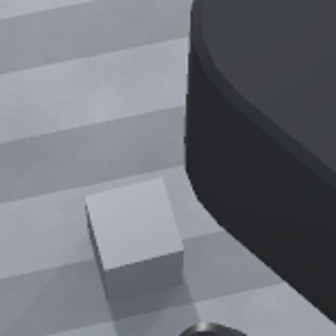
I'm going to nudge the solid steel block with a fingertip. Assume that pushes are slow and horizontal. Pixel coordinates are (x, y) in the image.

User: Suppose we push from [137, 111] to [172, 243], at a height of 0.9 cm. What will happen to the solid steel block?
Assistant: It slides, and turns clockwise by about 55° (seen from above).
